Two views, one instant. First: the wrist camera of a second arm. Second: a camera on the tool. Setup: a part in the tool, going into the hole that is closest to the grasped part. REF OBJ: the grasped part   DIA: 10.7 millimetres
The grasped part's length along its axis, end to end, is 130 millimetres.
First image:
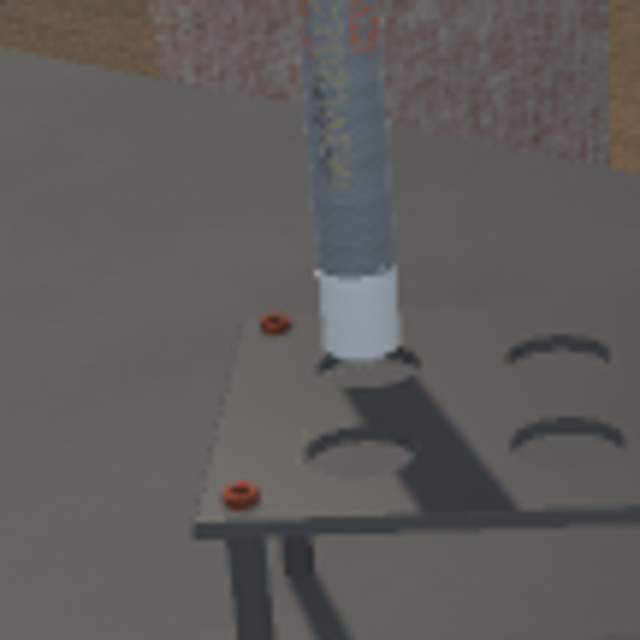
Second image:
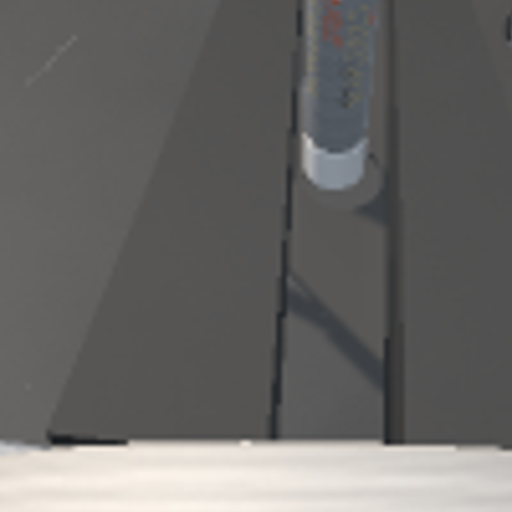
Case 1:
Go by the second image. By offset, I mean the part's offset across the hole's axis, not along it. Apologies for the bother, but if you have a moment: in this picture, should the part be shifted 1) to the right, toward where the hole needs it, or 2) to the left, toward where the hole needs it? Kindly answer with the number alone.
1
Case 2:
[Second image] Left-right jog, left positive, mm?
-1.7 mm
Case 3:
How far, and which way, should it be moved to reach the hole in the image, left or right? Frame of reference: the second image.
1.7 mm right
